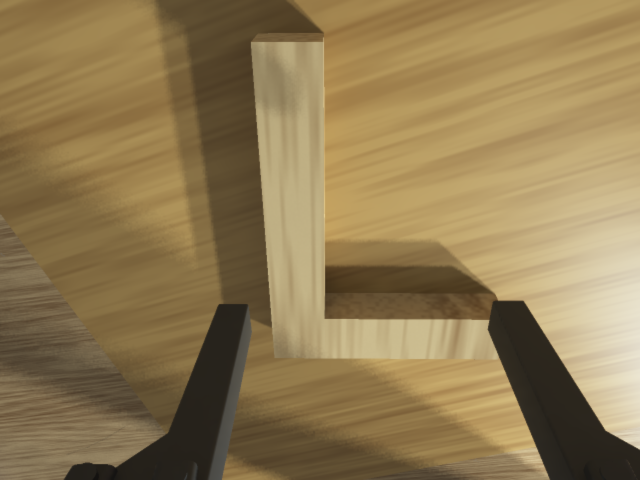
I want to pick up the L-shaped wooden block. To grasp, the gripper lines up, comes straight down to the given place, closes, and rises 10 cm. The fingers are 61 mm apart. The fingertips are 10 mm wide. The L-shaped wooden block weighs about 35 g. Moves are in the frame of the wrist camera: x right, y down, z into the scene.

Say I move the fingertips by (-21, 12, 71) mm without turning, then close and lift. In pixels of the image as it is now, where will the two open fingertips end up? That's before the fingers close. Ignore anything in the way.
(223, 319) and (376, 318)

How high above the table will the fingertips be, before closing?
5 mm

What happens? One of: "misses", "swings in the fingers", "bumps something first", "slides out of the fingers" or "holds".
bumps something first

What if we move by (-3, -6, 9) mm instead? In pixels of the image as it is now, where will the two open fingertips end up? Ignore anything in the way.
(243, 290) and (467, 287)

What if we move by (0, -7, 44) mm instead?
(268, 279) and (446, 276)

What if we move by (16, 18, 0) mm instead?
(314, 388) and (555, 386)
